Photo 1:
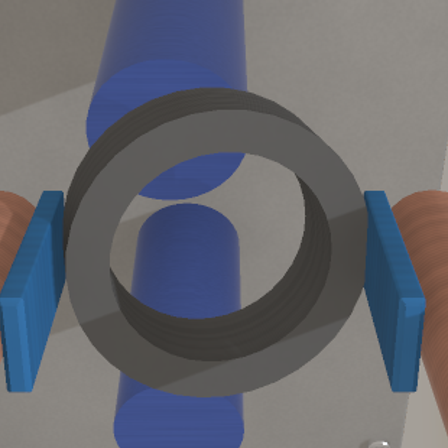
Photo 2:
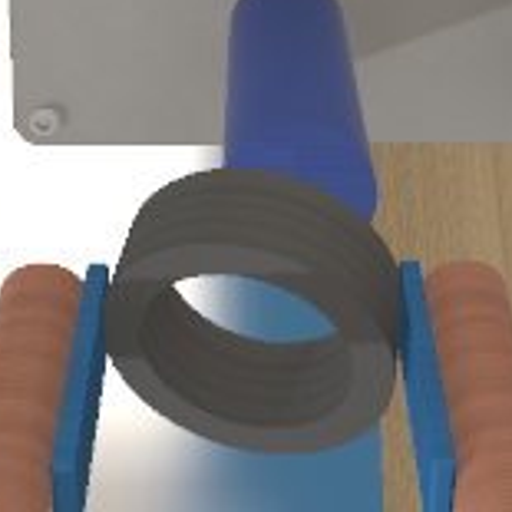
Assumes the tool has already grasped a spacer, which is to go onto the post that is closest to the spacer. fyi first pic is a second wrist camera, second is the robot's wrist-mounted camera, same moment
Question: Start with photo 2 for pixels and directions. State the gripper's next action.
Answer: Swing the spacer's tail end 12° right and 14° to the near side, pivoting on its leading end. Move the spacer 0.5 cm right and 0.2 cm to the far side. Then slide it straight on.
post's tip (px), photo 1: (167, 132)
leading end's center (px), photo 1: (205, 225)
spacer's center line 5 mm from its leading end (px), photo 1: (214, 242)
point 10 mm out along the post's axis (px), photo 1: (163, 177)
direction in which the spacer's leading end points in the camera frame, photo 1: [-0.20, -0.31, 0.93]
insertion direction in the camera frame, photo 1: [0.00, -0.54, 0.84]
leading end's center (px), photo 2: (262, 271)
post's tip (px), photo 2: (299, 195)
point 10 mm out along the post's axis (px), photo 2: (302, 247)
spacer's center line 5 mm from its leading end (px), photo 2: (253, 312)
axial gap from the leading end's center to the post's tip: 1.7 cm
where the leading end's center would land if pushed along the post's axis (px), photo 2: (261, 181)
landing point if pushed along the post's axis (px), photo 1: (207, 146)
